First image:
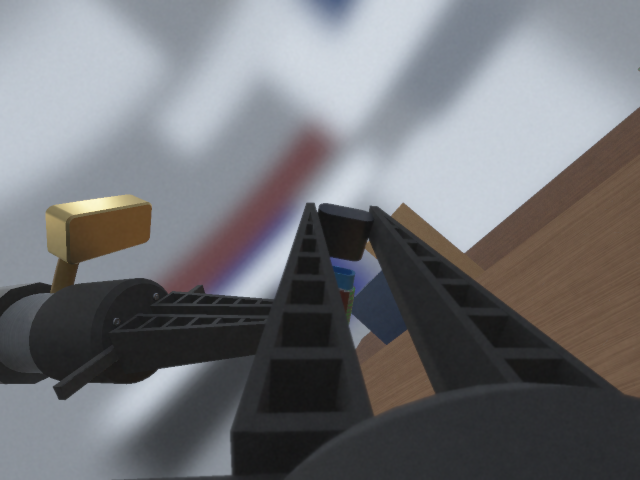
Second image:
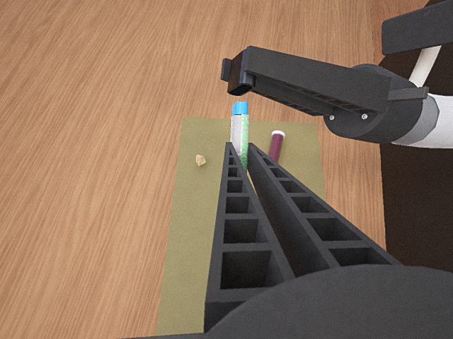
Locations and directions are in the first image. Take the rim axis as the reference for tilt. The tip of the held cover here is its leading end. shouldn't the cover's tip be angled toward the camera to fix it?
yes
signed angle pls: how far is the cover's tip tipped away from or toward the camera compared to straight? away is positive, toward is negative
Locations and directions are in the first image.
+9°
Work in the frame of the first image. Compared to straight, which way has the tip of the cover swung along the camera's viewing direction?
Away from the camera
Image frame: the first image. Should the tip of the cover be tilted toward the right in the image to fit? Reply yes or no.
yes
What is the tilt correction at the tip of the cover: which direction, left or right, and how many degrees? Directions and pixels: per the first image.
Right, 6°
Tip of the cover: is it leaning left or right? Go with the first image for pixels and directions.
Left.
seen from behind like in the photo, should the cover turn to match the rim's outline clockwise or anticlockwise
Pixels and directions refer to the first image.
clockwise
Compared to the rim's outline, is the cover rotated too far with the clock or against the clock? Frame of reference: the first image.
against
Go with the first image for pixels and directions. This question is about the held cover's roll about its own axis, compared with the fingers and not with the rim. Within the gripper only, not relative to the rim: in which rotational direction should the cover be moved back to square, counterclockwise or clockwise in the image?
Counterclockwise
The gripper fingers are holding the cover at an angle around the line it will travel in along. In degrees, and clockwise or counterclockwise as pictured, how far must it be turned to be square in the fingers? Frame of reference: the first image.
5 degrees, counterclockwise
